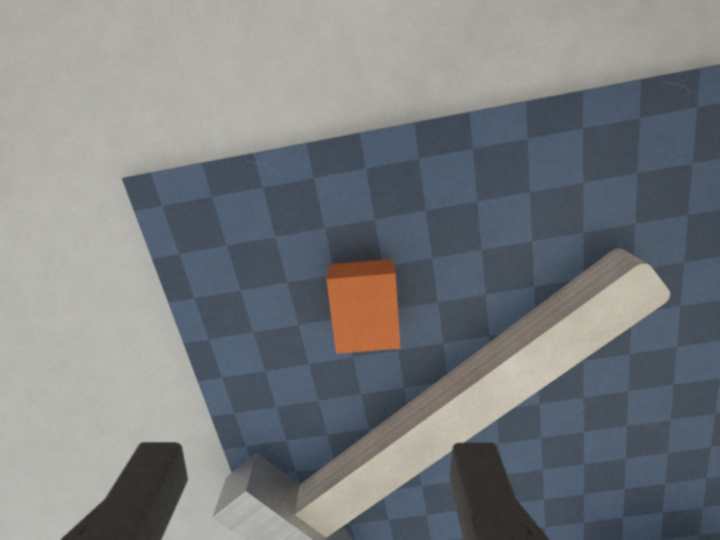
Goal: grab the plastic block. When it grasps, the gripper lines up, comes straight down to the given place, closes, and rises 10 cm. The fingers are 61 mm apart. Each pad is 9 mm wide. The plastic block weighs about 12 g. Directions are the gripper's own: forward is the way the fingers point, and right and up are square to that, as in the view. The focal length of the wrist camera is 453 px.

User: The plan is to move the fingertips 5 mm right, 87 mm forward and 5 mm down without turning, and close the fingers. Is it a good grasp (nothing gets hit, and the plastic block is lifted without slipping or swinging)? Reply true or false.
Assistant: true
